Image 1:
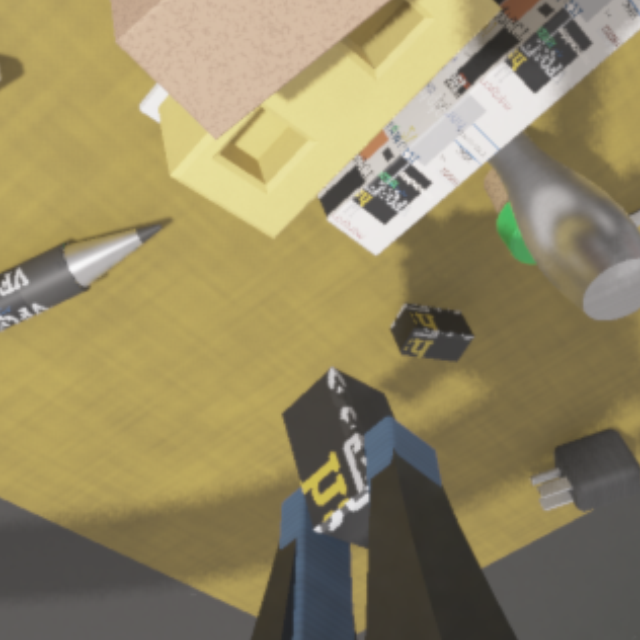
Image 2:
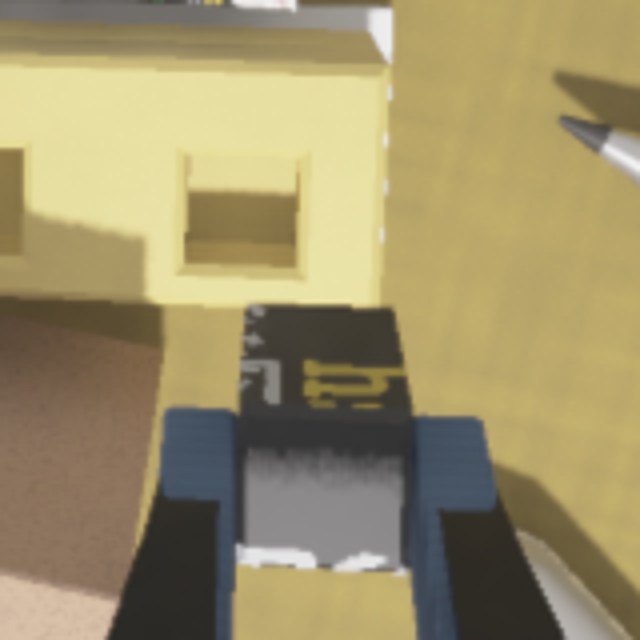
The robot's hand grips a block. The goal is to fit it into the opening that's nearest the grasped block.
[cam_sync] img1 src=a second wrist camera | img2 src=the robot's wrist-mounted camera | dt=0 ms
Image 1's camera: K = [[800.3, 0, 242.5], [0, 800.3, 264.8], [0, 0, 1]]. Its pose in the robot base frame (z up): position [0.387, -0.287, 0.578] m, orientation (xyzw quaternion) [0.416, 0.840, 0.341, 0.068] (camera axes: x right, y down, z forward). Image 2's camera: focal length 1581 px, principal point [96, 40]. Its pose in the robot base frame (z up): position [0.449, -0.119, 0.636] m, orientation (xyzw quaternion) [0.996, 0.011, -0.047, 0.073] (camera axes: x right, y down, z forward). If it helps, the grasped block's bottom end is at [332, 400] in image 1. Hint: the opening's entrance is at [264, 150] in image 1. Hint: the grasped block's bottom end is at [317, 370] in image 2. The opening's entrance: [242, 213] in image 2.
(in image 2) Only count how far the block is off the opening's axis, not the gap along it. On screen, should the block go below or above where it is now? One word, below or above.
below

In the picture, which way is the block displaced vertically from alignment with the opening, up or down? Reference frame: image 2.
Up

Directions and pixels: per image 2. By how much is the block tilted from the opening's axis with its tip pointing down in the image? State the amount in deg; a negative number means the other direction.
-1

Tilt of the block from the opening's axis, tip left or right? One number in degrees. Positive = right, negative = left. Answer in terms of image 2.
1

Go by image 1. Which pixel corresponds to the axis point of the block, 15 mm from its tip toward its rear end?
[352, 458]

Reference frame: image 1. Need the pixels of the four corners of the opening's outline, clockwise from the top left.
[262, 109], [309, 143], [267, 188], [219, 157]

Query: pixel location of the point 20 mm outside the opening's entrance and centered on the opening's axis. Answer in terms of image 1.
[279, 190]

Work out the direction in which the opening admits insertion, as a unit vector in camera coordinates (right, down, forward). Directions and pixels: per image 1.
[-0.17, -0.63, 0.76]

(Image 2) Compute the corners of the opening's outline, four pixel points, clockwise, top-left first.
[186, 156], [301, 160], [297, 271], [183, 266]

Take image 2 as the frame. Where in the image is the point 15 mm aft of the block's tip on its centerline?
[320, 427]

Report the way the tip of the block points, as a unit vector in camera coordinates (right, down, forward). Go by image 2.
[0.12, -0.16, 0.98]

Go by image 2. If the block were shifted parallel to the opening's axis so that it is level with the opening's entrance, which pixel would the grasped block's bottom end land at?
[294, 186]

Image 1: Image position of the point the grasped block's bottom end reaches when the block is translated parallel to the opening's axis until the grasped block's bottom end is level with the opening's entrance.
[258, 179]

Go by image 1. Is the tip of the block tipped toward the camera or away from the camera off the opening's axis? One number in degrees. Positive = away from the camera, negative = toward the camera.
2
